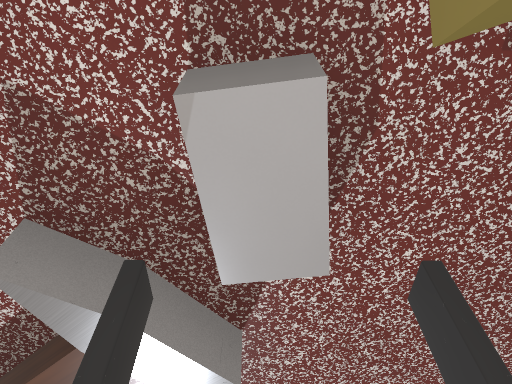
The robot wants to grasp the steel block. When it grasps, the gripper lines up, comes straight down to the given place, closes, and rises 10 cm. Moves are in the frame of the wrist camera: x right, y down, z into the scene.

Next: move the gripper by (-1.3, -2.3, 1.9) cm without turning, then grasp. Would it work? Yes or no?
Yes

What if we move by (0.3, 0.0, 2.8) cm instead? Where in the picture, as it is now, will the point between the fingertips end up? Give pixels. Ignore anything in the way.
(284, 262)

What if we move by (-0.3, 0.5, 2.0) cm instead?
(271, 279)
